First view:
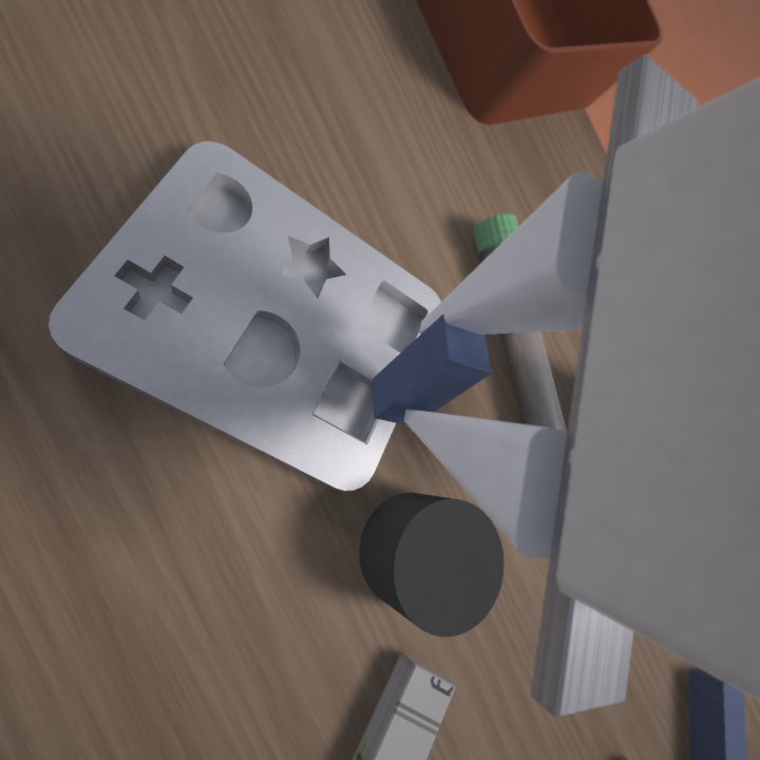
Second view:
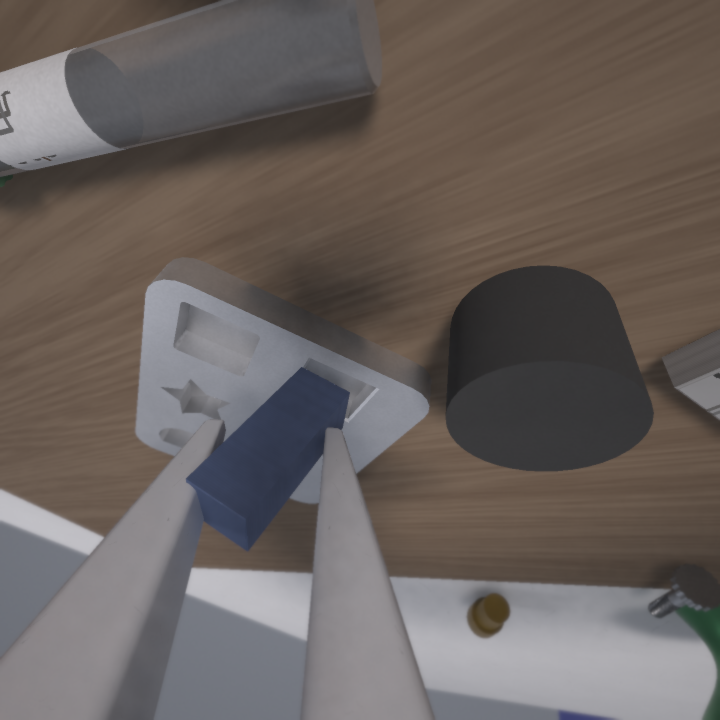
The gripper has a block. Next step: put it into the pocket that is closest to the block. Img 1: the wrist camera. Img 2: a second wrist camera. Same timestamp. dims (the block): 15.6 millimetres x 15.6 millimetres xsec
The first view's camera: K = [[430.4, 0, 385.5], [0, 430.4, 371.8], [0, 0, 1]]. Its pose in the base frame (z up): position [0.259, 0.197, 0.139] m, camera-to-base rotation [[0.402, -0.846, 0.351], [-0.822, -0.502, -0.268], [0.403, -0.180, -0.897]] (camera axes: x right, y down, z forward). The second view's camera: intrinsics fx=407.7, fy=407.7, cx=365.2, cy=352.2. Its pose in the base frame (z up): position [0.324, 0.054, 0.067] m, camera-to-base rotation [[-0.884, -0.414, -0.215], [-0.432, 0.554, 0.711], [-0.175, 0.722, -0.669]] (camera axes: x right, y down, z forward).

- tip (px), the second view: (323, 397)
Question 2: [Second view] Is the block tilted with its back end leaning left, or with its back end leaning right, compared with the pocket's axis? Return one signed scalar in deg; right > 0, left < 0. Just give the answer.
-20
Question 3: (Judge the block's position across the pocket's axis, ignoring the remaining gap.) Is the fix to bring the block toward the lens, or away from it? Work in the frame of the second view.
Away from the lens, 10.7 mm.
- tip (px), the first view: (391, 402)
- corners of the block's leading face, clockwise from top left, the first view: (372, 378), (408, 388), (411, 426), (373, 418)
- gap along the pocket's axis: 0.0100 m
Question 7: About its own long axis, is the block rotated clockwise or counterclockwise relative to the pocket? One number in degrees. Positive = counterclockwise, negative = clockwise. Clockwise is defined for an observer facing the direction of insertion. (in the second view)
+19
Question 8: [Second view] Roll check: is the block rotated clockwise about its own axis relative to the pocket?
no
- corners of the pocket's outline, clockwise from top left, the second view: (310, 359), (376, 389), (347, 420), (288, 395)
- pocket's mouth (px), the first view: (353, 401)
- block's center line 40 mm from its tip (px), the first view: (464, 345)
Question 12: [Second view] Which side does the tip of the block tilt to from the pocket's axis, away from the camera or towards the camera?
away
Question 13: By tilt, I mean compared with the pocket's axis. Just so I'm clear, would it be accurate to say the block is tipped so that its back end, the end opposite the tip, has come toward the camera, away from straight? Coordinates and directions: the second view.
Yes
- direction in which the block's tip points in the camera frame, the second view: [0.47, -0.54, 0.70]
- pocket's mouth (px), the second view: (330, 392)
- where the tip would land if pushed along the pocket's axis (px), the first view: (380, 405)
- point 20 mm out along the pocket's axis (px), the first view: (374, 394)
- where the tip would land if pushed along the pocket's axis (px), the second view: (331, 371)
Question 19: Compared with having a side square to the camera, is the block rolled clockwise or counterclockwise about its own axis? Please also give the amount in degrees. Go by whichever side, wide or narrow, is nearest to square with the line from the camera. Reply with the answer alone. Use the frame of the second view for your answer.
counterclockwise, 21 deg
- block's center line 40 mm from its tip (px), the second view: (222, 511)
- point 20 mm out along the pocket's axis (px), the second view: (314, 447)
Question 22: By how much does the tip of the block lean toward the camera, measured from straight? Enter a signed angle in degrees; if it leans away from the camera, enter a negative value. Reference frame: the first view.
15°
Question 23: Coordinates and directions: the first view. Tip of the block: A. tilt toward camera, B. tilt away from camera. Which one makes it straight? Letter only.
B
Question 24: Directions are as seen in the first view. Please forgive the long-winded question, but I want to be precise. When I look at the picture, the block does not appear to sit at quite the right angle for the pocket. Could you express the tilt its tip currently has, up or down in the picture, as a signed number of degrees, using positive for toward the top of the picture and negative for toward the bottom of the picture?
-14°
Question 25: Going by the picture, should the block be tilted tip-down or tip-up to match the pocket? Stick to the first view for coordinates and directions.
tip-up
